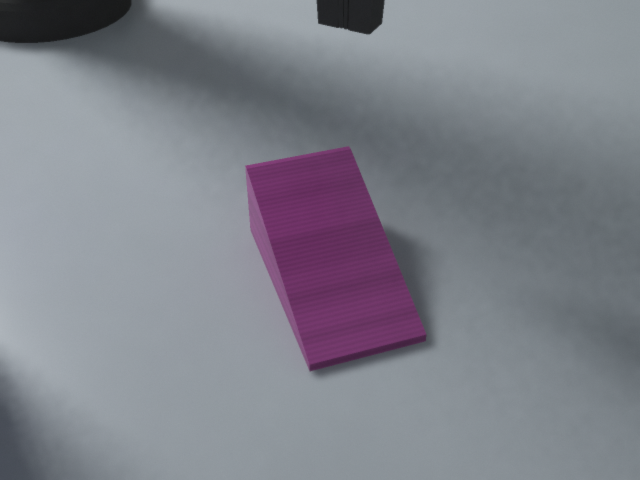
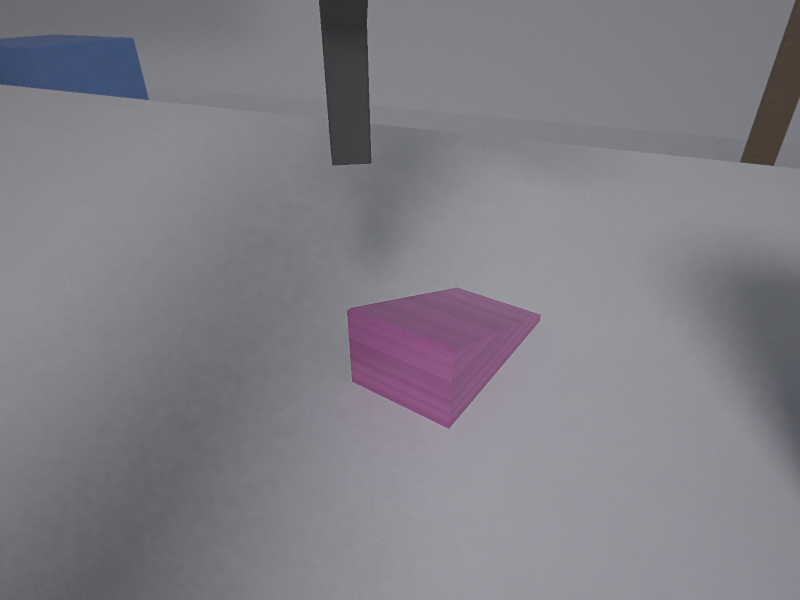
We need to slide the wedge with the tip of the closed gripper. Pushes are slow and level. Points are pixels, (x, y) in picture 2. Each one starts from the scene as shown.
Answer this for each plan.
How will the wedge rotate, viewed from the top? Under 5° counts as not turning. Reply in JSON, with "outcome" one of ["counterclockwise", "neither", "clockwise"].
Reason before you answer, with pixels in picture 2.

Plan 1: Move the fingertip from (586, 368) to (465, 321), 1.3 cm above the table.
Center of mass: (440, 339)
Looking along the push, its line passes 0.9 cm right of the center of mass.
Pushing on the right turns it counterclockwise.
Answer: {"outcome": "counterclockwise"}

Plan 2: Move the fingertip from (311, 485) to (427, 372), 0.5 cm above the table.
Center of mass: (440, 339)
Looking along the push, its line passes 0.2 cm right of the center of mass.
That leaves almost no lever to turn it.
Answer: {"outcome": "neither"}

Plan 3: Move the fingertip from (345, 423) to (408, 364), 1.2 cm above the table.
Center of mass: (440, 339)
The line of the push goes through the center of mass.
That leaves almost no lever to turn it.
Answer: {"outcome": "neither"}
